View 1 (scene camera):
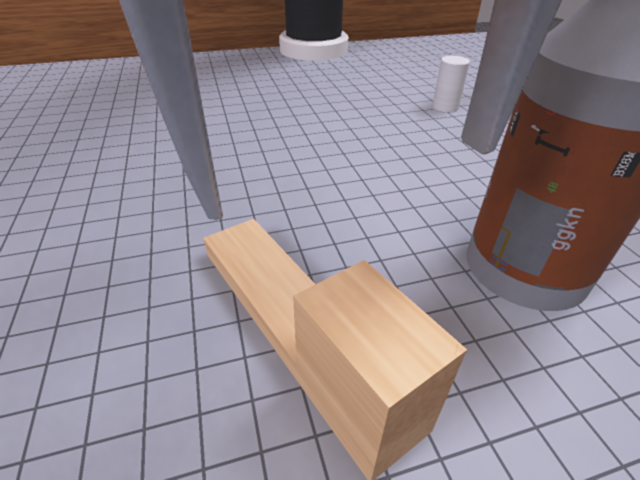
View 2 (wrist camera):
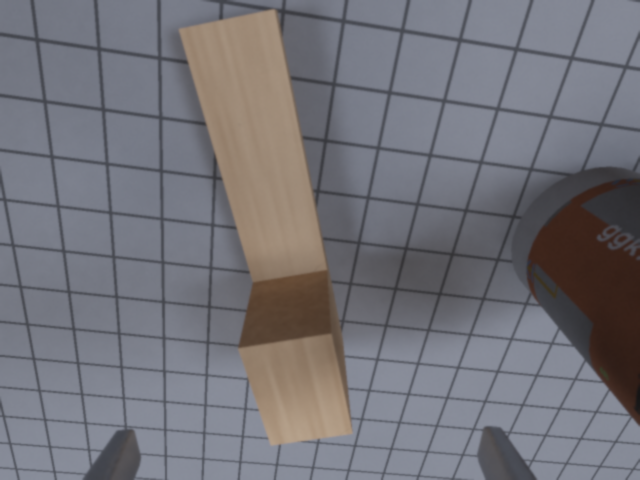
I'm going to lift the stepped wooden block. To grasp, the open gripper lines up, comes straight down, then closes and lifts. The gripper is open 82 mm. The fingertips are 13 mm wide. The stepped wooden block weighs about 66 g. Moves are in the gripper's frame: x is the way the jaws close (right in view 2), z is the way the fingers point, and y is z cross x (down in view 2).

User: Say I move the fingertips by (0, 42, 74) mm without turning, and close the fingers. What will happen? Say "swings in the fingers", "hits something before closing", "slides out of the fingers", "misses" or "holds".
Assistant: holds

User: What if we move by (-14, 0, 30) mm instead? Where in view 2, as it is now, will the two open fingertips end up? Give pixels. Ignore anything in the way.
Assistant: (127, 359) and (401, 358)

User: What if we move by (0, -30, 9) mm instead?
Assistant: (128, 320) and (489, 319)

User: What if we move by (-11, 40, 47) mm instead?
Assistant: (172, 408) and (390, 407)

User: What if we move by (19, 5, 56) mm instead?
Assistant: (249, 319) and (475, 319)

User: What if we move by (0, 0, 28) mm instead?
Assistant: (171, 363) and (447, 362)
